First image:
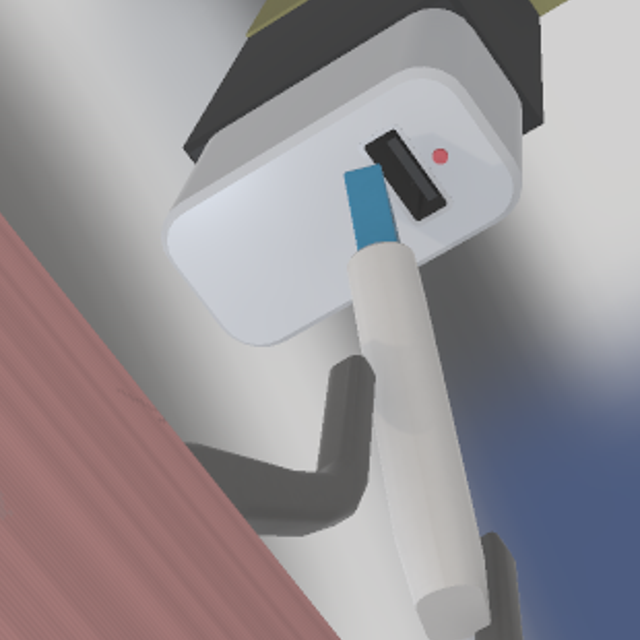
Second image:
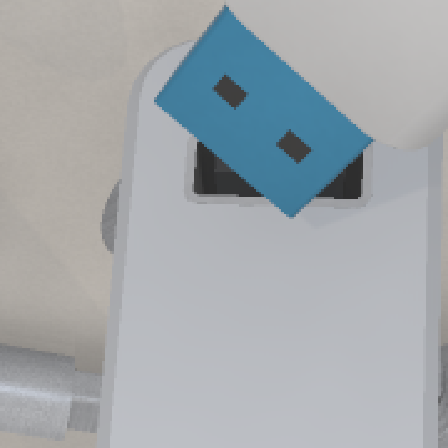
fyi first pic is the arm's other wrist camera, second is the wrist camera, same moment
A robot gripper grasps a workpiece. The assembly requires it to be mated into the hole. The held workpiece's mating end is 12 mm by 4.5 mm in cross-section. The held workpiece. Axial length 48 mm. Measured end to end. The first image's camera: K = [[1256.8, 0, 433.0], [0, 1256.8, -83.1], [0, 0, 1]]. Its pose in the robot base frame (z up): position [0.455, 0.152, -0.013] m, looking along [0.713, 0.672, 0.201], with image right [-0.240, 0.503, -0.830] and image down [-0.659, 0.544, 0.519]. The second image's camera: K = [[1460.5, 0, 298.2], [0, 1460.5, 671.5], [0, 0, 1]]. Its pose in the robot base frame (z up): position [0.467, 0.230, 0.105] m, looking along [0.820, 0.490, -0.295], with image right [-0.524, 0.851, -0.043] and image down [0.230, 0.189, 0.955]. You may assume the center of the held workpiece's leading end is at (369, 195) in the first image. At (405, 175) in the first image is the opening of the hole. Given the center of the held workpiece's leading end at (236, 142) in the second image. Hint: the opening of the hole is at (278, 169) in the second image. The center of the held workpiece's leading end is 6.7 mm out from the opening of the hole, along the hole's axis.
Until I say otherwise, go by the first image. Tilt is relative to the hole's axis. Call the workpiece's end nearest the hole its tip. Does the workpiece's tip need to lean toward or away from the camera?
It needs to lean away from the camera.

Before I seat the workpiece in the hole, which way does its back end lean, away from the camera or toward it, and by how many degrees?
Away from the camera, by 24 degrees.

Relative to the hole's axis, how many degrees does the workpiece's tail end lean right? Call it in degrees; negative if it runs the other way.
20

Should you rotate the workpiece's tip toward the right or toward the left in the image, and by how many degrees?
Toward the right, 20°

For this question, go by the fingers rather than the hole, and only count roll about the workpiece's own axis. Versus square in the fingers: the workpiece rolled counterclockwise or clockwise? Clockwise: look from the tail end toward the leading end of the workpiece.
Clockwise

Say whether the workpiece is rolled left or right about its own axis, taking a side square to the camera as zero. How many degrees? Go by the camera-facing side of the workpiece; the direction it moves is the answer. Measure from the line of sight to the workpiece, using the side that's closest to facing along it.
Left, 3 degrees

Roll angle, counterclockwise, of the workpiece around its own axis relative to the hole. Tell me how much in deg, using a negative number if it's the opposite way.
-24

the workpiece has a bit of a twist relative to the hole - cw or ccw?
cw
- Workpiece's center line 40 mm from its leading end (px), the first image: (437, 531)
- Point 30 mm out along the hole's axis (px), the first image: (379, 309)
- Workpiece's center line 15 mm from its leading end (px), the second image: (352, 13)
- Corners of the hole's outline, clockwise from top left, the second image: (196, 138), (364, 143), (362, 199), (192, 195)
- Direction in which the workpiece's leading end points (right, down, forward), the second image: [-0.50, 0.21, 0.84]
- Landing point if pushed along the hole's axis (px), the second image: (241, 200)
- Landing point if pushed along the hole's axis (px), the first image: (375, 170)

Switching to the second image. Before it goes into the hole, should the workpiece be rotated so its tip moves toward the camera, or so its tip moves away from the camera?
It should be rotated so its tip moves toward the camera.
